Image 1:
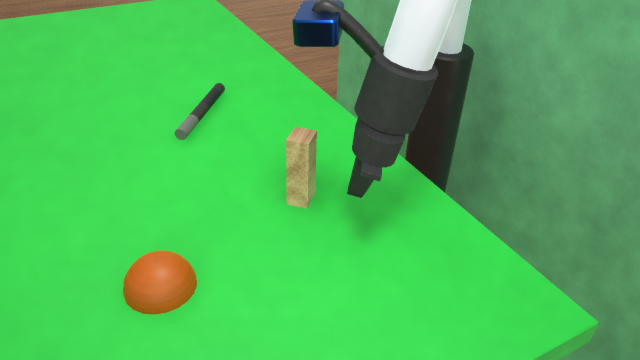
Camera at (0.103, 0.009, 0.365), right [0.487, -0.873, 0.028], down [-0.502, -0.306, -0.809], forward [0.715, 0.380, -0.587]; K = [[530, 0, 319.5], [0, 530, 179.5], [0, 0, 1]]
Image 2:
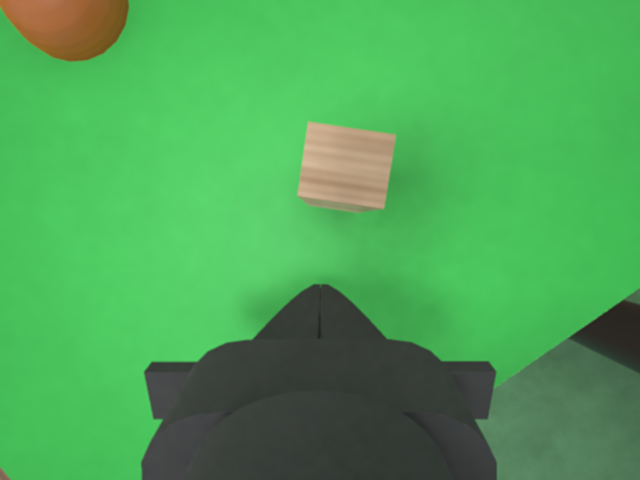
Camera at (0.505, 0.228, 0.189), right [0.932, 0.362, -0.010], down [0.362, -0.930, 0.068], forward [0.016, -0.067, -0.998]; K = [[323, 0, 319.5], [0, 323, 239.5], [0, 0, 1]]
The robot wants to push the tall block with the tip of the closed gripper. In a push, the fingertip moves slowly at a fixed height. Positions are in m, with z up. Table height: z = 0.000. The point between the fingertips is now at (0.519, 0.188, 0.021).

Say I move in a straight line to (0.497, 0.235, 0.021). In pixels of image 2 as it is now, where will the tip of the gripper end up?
(313, 199)

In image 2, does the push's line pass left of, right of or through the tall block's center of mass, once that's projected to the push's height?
Left of it

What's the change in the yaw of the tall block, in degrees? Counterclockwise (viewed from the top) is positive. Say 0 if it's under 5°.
-16
